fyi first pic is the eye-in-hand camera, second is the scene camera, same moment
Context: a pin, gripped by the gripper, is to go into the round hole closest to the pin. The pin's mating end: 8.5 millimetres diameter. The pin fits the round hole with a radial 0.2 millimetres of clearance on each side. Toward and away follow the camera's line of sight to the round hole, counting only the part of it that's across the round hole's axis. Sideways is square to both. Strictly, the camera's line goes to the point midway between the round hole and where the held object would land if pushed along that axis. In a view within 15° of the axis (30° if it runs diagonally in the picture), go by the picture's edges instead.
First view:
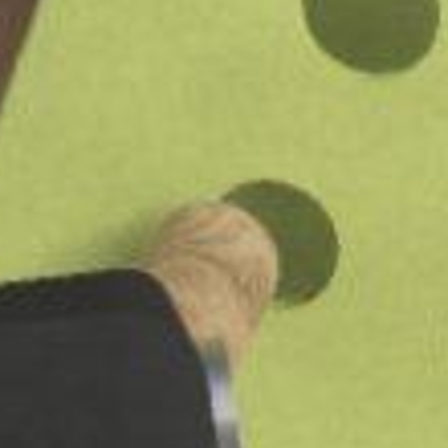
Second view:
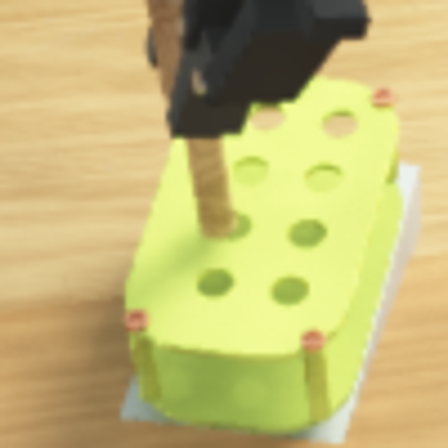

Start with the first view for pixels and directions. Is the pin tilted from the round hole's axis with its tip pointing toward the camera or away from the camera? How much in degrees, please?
Toward, 4 deg

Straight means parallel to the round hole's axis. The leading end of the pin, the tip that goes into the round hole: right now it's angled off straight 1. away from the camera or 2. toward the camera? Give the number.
2

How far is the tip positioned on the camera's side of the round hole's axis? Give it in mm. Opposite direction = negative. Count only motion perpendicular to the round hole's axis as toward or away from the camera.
-2.1

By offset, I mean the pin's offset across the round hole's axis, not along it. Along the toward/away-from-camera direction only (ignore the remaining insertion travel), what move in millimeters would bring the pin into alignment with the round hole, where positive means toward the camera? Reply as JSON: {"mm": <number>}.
{"mm": 2.1}

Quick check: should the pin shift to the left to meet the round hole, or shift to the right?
It should shift to the right.

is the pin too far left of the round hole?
yes

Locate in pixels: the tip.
(213, 262)

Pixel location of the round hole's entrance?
(270, 245)

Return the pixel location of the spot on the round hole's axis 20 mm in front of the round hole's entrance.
(205, 368)

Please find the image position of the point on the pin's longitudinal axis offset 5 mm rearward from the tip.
(195, 296)

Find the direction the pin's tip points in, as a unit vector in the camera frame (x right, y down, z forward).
[0.30, -0.29, 0.91]

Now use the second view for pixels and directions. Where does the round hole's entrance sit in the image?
(232, 226)

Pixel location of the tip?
(217, 225)

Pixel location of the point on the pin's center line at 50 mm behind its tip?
(192, 70)

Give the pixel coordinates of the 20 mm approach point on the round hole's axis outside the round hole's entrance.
(224, 162)

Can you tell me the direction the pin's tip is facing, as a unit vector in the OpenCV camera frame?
[0.14, 0.48, 0.87]

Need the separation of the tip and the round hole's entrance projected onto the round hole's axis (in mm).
1.9 mm

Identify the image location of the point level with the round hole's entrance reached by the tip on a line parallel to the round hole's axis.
(218, 231)

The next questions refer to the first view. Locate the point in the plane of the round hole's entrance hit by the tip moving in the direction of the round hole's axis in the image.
(219, 251)

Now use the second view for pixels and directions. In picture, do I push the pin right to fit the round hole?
Yes

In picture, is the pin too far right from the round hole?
No
